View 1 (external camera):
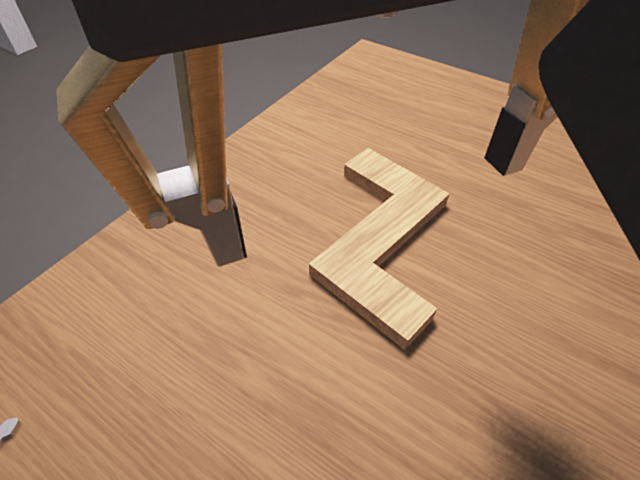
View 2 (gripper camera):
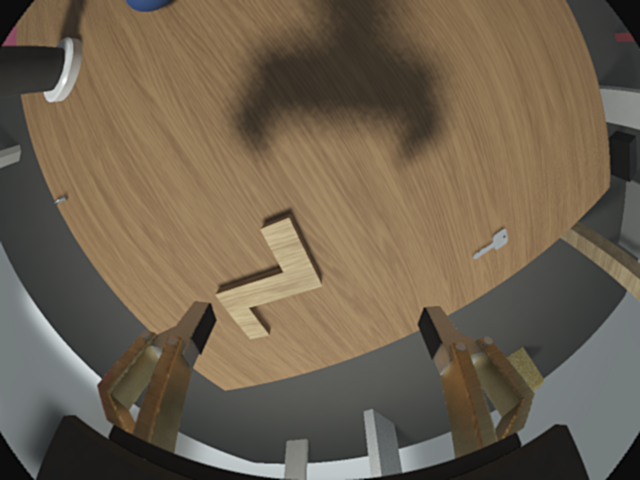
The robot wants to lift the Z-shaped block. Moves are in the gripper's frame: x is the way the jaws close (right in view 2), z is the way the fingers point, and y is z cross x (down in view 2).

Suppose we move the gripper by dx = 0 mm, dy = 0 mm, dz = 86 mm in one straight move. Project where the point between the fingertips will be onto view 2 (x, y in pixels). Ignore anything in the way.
(318, 238)

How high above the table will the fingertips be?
30 mm

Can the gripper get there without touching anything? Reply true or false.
true
